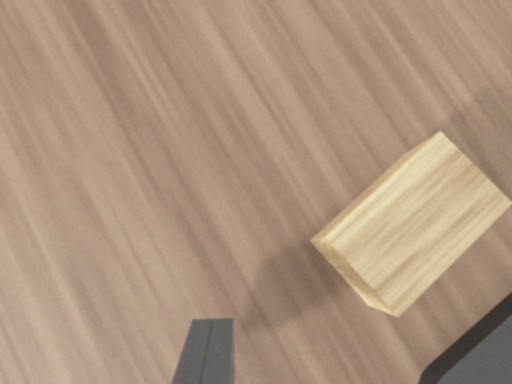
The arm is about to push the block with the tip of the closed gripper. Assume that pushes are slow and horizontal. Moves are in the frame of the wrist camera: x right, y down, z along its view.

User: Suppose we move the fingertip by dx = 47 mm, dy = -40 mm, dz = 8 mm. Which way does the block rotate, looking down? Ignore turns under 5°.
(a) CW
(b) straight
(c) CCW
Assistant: a

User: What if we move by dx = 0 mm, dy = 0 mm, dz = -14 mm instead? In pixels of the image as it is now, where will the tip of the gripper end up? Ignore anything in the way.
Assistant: [208, 368]
